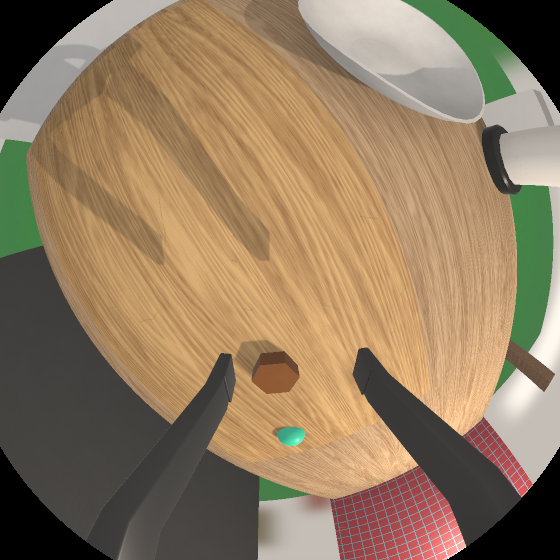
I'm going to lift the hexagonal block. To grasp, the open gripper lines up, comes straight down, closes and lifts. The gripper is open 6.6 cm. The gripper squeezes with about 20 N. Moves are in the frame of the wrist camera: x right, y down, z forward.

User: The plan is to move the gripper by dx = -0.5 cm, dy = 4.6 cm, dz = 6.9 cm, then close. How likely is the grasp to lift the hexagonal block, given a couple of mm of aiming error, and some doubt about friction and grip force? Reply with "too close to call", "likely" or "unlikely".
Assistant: too close to call

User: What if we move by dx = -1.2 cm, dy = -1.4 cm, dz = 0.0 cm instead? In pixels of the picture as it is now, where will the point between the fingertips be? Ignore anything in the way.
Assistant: (274, 343)

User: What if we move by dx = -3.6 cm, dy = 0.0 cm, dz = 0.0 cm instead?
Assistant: (229, 365)

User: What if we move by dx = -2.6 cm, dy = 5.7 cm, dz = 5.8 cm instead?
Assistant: (259, 396)

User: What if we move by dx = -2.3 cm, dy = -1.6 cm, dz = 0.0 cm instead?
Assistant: (252, 339)
